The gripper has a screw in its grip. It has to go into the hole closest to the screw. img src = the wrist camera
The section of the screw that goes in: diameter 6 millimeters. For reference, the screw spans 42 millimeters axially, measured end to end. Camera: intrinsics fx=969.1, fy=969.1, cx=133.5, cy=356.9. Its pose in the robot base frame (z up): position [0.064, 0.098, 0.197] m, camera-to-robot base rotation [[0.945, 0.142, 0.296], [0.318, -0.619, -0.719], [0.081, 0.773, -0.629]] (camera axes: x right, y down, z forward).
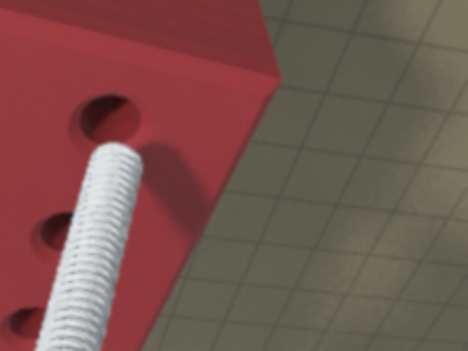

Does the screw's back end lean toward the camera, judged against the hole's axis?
Yes

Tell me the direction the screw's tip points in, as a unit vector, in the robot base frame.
[0.22, 0.06, -0.97]

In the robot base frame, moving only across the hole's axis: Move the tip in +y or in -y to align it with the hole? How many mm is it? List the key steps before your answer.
Move right ≈ -0.2 mm, along [0.92, 0.38, 0.00]
Move away from the camera ≈ 1.0 mm, along [0.38, -0.92, 0.00]
y: -0.2 × 0.38 + 1.0 × -0.92 = -1.0 mm
So: -y, 1.0 mm

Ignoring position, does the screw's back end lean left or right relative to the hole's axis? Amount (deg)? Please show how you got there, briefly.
Tip at (116, 163)
20 mm back along its center line: (83, 291)
If it were straight, that would be at (131, 294)
The difference has a component of 46.5 px left
At about 10.16 px/mm, that's 46.5 / 10.16 = 4.6 mm
Its back end leans asin(4.6 / 20) = 13° that way, so its tip points right
So: Left, 13°

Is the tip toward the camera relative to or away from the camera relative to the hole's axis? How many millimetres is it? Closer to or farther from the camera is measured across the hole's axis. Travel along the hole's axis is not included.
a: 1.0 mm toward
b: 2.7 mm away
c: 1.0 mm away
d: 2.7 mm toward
a
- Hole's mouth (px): (111, 128)
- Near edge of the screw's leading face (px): (114, 142)
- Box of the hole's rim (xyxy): [80, 102, 142, 152]
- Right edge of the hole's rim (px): (142, 124)
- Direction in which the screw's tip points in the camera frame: [0.15, -0.76, 0.64]
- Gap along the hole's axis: 7.7 mm
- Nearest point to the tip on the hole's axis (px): (115, 170)
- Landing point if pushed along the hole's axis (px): (112, 121)
